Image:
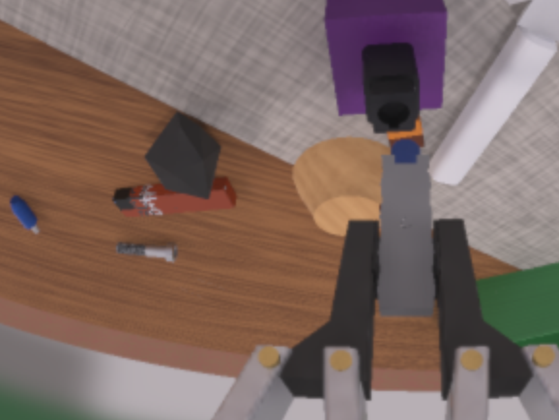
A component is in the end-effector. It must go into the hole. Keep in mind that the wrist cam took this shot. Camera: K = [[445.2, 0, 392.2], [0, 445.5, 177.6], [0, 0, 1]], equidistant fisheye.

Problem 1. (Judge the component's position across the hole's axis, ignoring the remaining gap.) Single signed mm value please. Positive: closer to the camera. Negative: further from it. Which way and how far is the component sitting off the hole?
-3.8
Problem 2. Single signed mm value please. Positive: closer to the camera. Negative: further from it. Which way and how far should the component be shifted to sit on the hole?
3.8
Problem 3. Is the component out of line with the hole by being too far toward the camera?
No
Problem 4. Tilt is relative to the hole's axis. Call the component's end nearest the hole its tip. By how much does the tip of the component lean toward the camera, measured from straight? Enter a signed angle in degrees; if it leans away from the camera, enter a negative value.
3.5°
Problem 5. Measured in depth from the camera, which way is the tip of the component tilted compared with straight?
Toward the camera
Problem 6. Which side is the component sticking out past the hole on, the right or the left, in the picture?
right
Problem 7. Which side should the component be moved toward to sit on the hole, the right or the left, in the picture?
left
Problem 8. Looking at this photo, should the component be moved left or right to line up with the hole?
It should be moved left.
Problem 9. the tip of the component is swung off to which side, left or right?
right
